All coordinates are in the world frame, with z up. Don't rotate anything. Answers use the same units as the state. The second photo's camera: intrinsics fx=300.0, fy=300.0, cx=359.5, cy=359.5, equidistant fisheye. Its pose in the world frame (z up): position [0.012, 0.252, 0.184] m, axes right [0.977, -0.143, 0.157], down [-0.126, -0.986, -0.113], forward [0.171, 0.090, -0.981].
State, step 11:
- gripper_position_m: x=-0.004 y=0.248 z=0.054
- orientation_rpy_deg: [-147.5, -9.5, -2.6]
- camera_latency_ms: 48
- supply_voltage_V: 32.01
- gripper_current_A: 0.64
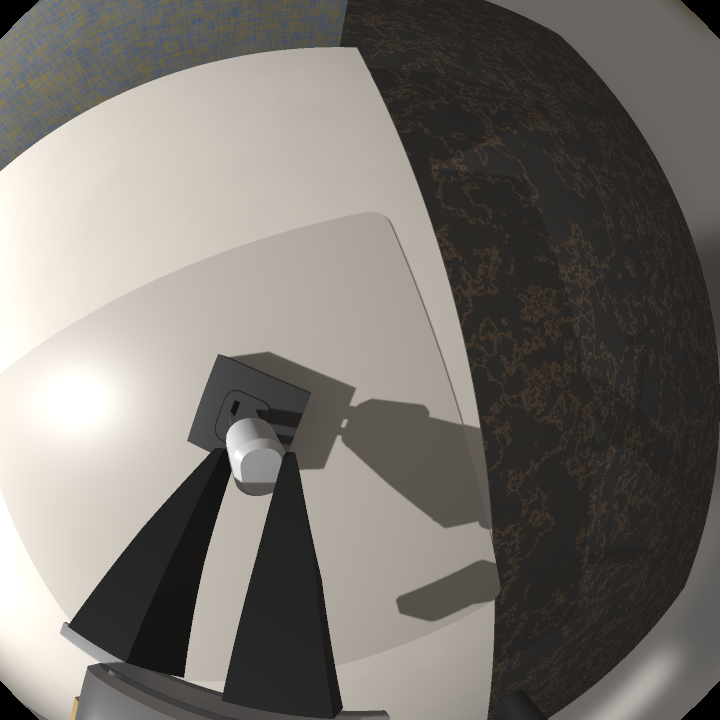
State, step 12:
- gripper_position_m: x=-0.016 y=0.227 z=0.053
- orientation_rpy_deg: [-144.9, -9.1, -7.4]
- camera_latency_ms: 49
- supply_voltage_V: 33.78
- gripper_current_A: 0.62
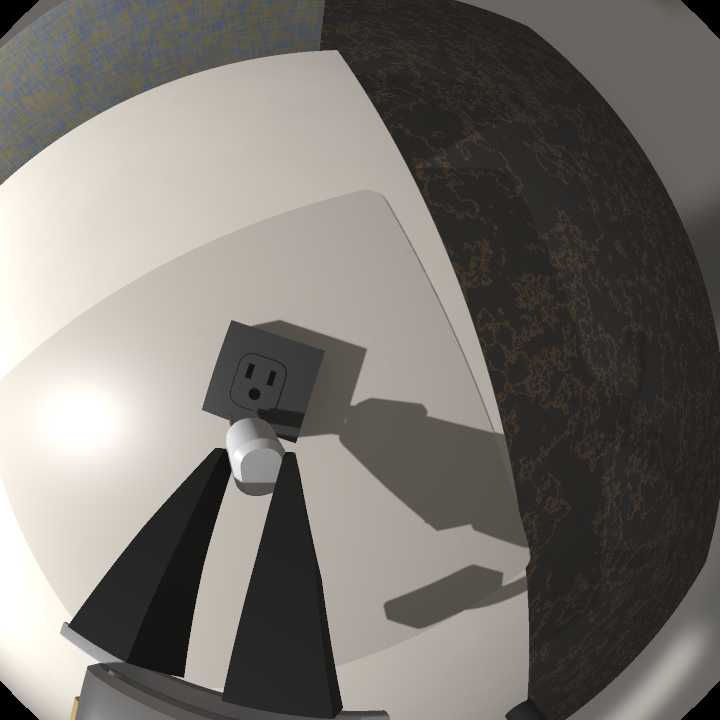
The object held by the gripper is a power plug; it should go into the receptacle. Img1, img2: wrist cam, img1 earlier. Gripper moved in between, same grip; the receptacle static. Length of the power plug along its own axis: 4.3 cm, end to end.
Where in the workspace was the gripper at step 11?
x=-0.004 y=0.248 z=0.054
